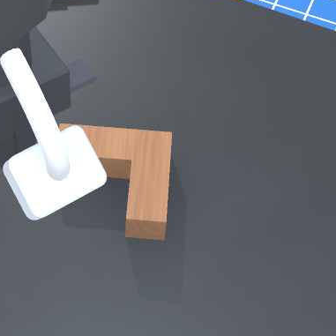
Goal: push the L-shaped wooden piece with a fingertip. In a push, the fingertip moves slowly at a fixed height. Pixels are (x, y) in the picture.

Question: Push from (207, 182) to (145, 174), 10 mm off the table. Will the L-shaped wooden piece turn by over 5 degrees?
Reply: No.
